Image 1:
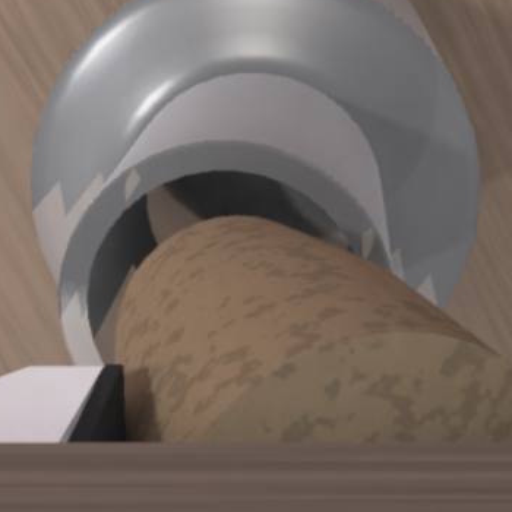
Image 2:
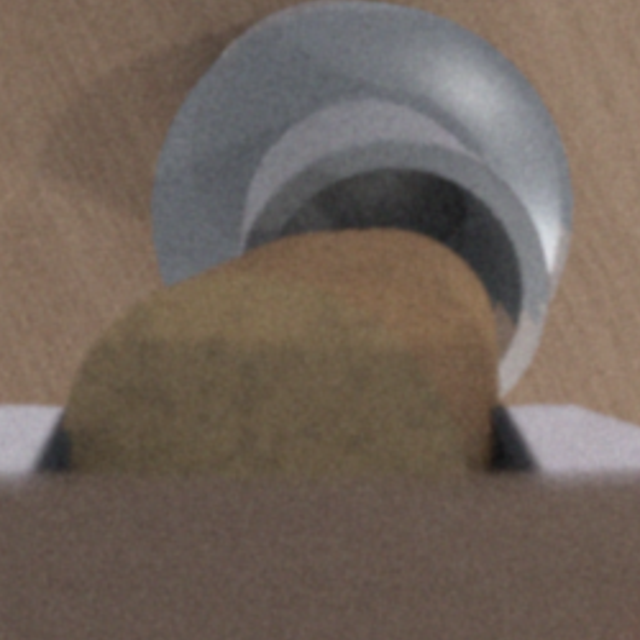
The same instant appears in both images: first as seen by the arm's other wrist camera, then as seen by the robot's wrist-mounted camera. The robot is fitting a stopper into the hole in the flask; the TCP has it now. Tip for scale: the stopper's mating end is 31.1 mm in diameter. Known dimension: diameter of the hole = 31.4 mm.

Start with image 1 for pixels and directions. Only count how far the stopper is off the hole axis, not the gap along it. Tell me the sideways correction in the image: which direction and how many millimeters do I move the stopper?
Left, 1 mm
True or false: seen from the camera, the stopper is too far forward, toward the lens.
True
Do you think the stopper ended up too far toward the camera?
Yes
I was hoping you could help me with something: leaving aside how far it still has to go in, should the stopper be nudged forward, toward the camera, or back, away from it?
back
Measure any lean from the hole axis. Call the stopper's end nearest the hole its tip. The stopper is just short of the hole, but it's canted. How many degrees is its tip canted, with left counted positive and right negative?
+17°
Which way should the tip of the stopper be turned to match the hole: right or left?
Right
